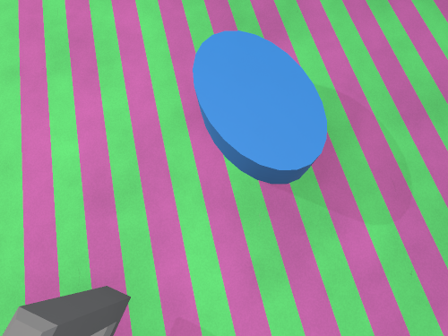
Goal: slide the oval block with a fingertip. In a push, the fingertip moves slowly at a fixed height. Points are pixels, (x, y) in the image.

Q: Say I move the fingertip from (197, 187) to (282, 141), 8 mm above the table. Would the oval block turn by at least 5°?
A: Yes.
